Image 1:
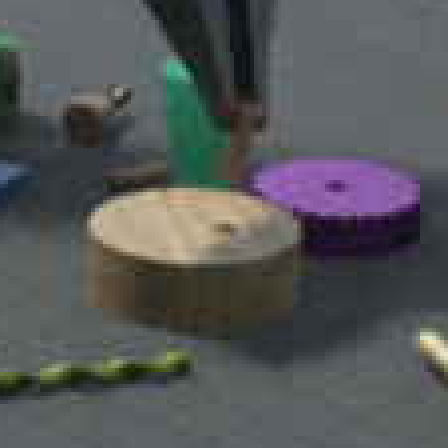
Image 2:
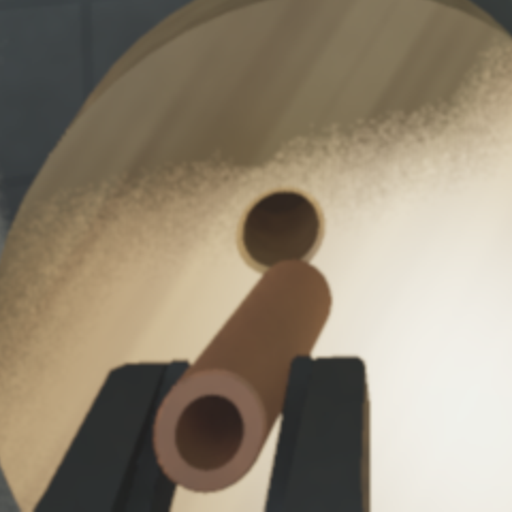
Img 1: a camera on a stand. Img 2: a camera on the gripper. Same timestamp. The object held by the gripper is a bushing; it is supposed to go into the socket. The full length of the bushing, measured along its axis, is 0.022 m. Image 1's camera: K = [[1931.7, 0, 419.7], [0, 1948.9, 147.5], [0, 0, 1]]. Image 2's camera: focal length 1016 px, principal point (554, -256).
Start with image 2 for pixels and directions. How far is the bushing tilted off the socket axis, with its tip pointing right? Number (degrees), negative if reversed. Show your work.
Tip at (291, 303)
20 mm back along its center line: (220, 415)
If it were straight, that would be at (296, 457)
The difference has a component of 77.0 px left
At about 17.84 px/mm, that's 77.0 / 17.84 = 4.3 mm
Its rear end leans asin(4.3 / 20) = 12° that way, so its tip points right
=> +12
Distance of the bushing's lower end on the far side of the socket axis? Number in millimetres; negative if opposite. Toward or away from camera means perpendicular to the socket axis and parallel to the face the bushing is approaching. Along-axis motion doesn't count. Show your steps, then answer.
Image 2: tip at (291, 303), socket at (281, 231)
Image 1: tip at (227, 178), socket at (226, 227)
Let g be the gap along the axis, d the offset away from image 2's camera, and s the offset to the right in image 2
s ≈ 0.7 mm
In image 2 it looks 5.2 mm out along the axis: 0.36 g + 0.93 d - 0.01 s = 5.2
In image 1 it looks 13.2 mm out along the axis: 0.93 g + 0.23 d - 0.27 s = 13.2
Solving: g = 14.4 mm, d = 0.0 mm
=> 0.0
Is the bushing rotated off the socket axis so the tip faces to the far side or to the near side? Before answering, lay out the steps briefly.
Tip at (291, 303)
20 mm back along its center line: (220, 415)
If it were straight, that would be at (296, 457)
The difference has a component of 50.3 px to the near side
At about 17.47 px/mm, that's 50.3 / 17.47 = 2.9 mm
Its rear end leans asin(2.9 / 20) = 8° that way, so its tip points to the far side
=> Far side
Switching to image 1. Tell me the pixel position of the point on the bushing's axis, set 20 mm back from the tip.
(249, 110)
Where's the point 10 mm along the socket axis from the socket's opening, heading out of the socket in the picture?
(228, 193)
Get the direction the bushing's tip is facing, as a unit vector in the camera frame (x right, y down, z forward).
[-0.32, 0.93, 0.21]
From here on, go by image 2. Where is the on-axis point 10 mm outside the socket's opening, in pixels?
(281, 278)
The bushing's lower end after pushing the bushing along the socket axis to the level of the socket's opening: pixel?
(289, 231)
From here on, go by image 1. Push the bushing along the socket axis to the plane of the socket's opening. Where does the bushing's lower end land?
(224, 228)
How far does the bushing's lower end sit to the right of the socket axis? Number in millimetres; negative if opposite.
-0.6
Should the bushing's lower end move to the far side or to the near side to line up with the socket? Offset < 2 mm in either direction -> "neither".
neither
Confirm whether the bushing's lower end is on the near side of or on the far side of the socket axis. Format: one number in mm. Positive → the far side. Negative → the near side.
-0.5
